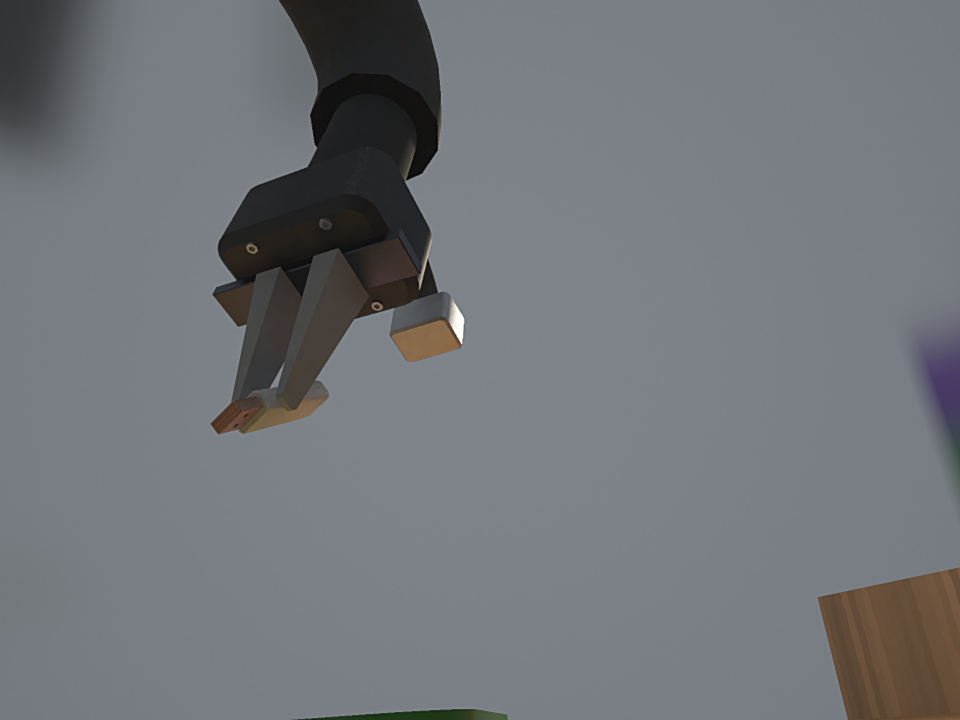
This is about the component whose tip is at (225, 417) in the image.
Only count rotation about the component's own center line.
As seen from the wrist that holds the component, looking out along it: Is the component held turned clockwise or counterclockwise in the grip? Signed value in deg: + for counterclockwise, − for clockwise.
-27
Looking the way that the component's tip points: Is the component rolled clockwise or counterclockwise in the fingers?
Clockwise
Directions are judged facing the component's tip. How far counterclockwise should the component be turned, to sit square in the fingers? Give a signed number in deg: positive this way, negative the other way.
-27
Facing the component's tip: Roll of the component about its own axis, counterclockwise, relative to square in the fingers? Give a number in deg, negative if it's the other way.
27
